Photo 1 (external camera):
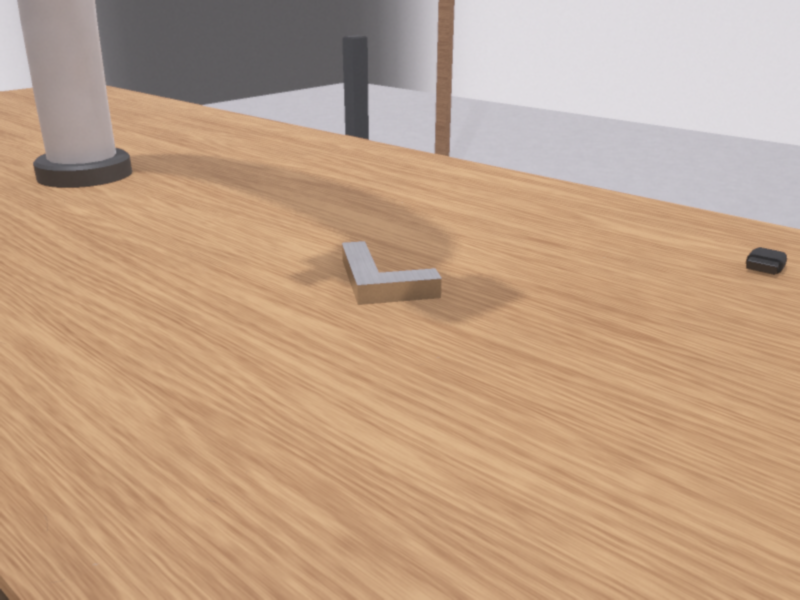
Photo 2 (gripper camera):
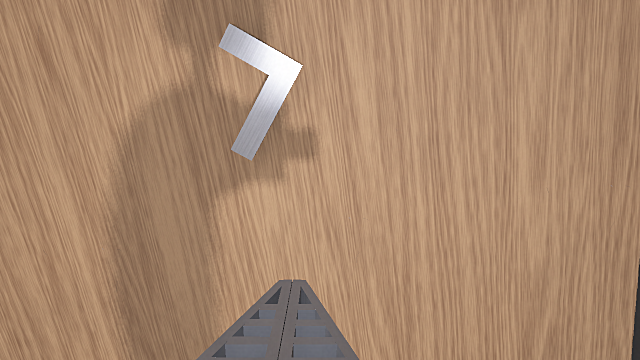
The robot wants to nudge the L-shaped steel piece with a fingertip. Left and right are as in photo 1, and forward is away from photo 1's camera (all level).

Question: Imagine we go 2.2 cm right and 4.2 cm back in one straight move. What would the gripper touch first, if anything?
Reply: Nothing
